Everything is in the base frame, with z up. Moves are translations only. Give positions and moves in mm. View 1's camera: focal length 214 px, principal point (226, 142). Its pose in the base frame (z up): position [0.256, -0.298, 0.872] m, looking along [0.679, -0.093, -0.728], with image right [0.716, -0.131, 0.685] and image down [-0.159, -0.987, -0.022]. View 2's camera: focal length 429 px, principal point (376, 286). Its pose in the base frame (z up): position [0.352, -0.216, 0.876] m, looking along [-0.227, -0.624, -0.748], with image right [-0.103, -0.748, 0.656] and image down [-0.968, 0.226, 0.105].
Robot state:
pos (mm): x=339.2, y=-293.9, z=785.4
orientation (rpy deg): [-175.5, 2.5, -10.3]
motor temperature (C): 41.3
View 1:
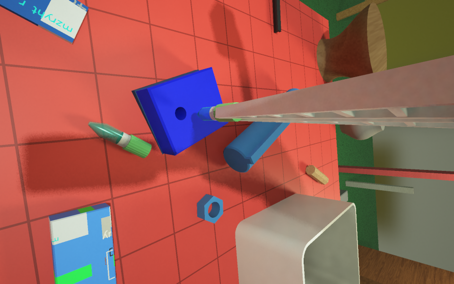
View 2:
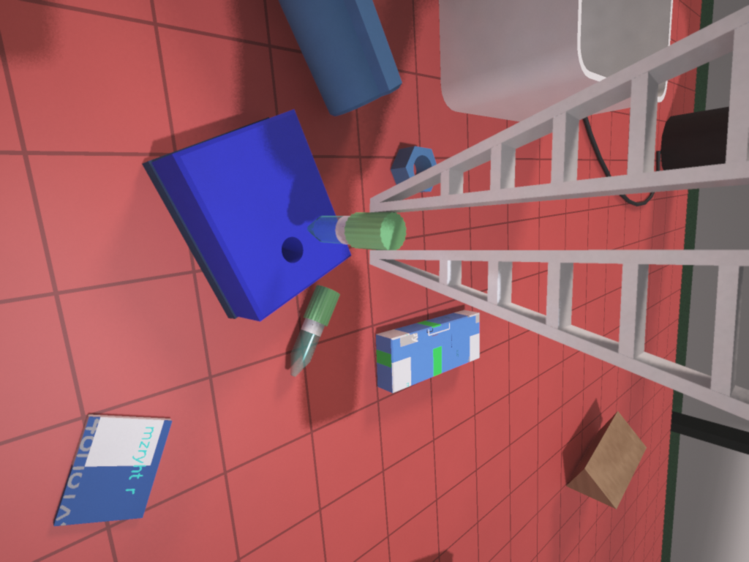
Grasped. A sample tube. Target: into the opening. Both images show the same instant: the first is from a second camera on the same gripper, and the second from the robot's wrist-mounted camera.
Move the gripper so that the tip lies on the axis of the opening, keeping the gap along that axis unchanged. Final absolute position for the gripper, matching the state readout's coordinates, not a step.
x=332.5, y=-292.6, z=785.7
